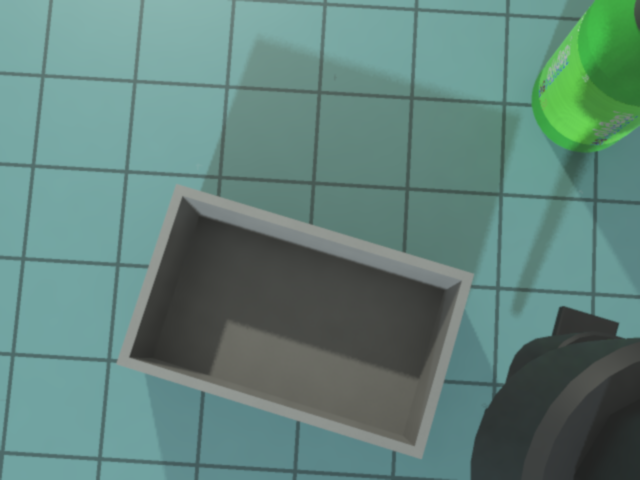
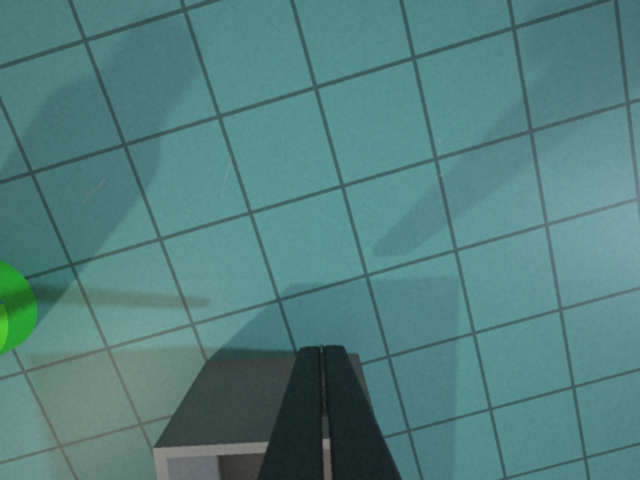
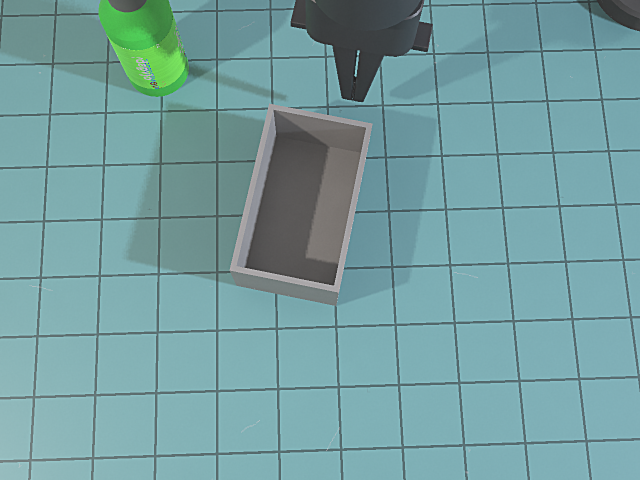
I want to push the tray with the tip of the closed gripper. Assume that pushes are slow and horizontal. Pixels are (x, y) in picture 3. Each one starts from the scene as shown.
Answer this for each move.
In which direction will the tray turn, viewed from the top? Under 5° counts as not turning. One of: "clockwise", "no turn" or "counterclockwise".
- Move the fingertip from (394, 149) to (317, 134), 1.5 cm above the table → counterclockwise
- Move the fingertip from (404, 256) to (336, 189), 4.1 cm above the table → counterclockwise
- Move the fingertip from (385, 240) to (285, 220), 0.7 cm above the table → clockwise
